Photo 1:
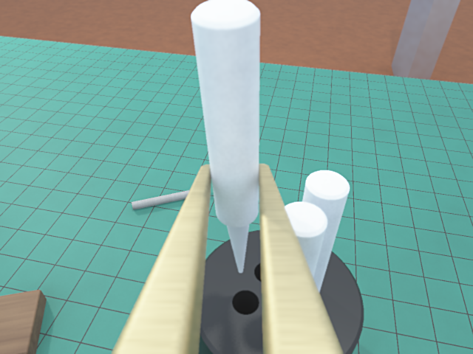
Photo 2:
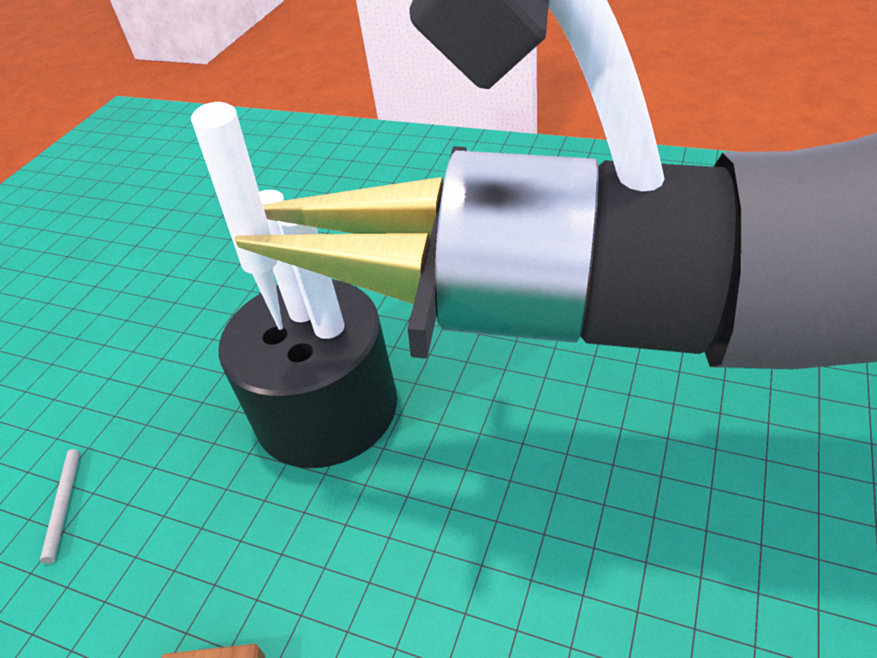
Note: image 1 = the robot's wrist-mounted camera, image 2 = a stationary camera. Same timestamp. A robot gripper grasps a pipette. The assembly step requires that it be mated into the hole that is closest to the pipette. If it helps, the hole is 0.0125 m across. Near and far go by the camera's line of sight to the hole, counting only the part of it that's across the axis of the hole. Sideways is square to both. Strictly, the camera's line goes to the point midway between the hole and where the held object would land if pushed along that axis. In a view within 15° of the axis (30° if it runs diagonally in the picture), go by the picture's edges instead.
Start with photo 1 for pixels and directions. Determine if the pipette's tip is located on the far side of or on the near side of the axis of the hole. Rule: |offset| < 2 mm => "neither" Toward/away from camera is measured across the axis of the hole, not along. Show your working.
Photo 1: tip at [240, 271], hole at [245, 302]
Photo 2: tip at [280, 327], hole at [300, 352]
Let g be the gap along the axis, d the offset away from photo 1's camera, and s the offset to the right in photo 1
s ≈ -2.7 mm
In photo 1 it looks 12.6 mm out along the axis: 0.5 g + 0.87 d + 0.01 s = 12.6
In photo 2 it looks 13.6 mm out along the axis: 0.72 g + 0.38 d + 0.58 s = 13.6
Solving: g = 19.2 mm, d = 3.5 mm
So: far side

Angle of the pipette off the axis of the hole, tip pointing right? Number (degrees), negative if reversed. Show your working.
Tip at [240, 271]
50 mm back along its center line: [236, 193]
If it were straight, that would be at [243, 185]
The difference has a component of 6.6 px left
At about 2.96 px/mm, that's 6.6 / 2.96 = 2.2 mm
Its top leans asin(2.2 / 50) = 3° that way, so its tip points right
So: 3

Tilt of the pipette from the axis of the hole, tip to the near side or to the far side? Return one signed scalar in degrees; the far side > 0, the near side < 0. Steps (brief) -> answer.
Tip at [240, 271]
50 mm back along its center line: [236, 193]
If it were straight, that would be at [243, 185]
The difference has a component of 8.0 px to the near side
At about 2.02 px/mm, that's 8.0 / 2.02 = 4.0 mm
Its top leans asin(4.0 / 50) = 5° that way, so its tip points to the far side
So: 5

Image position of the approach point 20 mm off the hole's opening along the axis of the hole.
[246, 277]

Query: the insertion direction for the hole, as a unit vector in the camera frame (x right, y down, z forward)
[-0.01, 0.75, 0.66]

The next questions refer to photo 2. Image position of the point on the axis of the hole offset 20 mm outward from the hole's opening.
[289, 323]

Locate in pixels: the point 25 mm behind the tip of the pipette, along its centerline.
[268, 289]

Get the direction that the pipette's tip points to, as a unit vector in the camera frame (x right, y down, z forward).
[0.04, 0.66, 0.75]

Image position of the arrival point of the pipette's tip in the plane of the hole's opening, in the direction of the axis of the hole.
[291, 356]

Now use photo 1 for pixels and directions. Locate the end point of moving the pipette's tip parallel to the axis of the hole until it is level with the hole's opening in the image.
[240, 295]

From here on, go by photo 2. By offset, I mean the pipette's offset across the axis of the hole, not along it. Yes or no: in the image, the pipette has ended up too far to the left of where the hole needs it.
Yes
